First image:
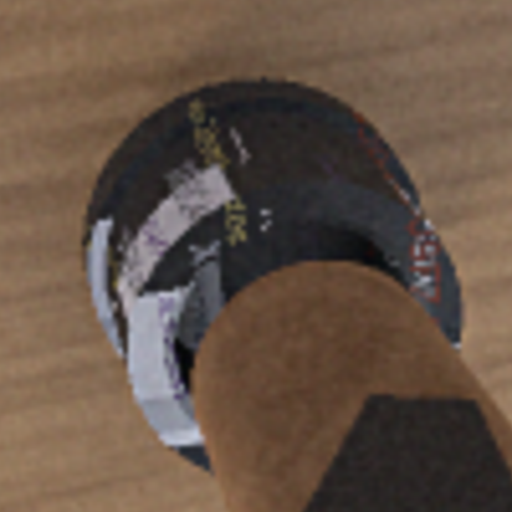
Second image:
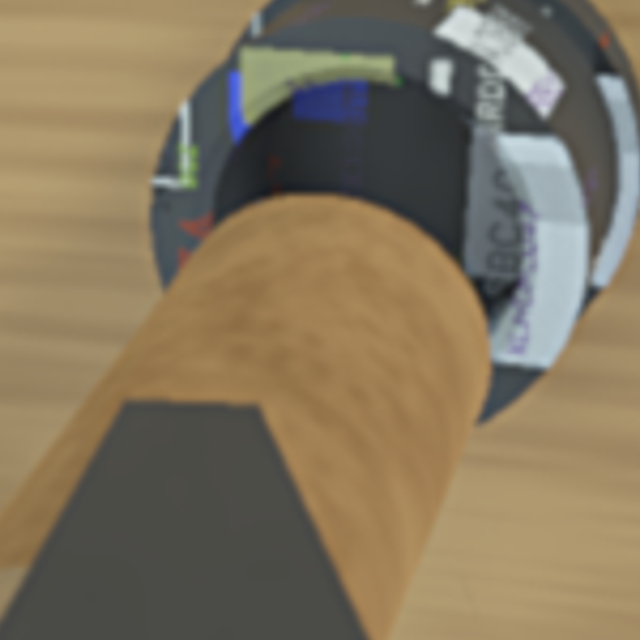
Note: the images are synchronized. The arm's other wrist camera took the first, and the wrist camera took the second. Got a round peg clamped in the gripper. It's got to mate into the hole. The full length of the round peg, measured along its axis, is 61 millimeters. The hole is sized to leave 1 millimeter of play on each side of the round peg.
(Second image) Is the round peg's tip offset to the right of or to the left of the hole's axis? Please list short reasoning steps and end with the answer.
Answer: Tip at (333, 337), hole at (359, 245)
Gap along the axis ≈ 14.0 mm
Pushed straight in, it lands at (371, 283)
Its miss has a component of 14.2 px right
Scale that way ≈ 9.88 px/mm
Offset = 14.2 / 9.88 = 1.4 mm
Answer: Right
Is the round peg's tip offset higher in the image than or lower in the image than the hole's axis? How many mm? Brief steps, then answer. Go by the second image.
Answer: Tip at (333, 337), hole at (359, 245)
Gap along the axis ≈ 14.0 mm
Pushed straight in, it lands at (371, 283)
Its miss has a component of 36.2 px toward the bottom of the picture
Scale that way ≈ 9.52 px/mm
Offset = 36.2 / 9.52 = 3.8 mm
Answer: Lower, 3.8 mm
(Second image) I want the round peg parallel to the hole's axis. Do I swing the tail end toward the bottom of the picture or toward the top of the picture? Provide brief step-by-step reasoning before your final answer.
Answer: Tip at (333, 337)
10 mm back along its center line: (303, 390)
If it were straight, that would be at (303, 381)
The difference has a component of 9.5 px toward the bottom of the picture
At about 10.24 px/mm, that's 9.5 / 10.24 = 0.9 mm
Its tail end leans asin(0.9 / 10) = 5° that way, so its tip points toward the top of the picture
Answer: Up
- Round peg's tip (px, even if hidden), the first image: (314, 374)
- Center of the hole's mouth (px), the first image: (300, 343)
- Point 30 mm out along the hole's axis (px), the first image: (362, 472)
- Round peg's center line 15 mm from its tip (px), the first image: (345, 431)
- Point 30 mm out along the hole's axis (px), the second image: (268, 366)
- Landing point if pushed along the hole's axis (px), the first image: (288, 319)
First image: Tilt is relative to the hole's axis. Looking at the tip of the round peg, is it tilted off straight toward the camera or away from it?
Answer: Away
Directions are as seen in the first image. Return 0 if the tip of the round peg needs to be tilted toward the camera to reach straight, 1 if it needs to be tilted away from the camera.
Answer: 0
